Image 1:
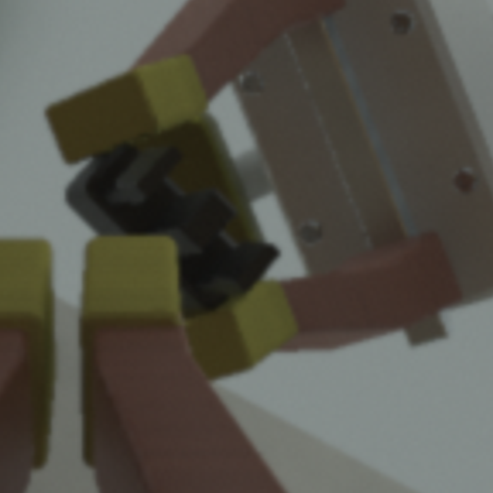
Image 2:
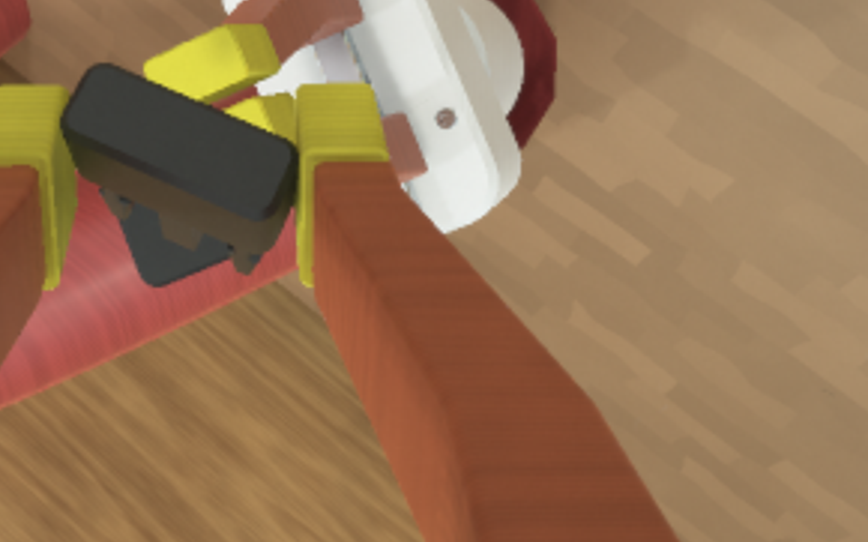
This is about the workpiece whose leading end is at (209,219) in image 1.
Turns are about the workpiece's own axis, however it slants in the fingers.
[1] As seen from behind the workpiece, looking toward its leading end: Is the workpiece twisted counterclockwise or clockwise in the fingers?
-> Clockwise

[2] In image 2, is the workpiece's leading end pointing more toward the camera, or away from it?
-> Away

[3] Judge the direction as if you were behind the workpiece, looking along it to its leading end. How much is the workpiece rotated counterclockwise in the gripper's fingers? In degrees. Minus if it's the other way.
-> -25

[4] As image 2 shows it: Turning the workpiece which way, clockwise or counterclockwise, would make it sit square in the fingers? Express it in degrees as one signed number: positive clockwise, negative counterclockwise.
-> -25

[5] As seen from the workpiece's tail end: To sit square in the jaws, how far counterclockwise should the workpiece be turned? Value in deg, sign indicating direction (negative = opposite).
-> 25
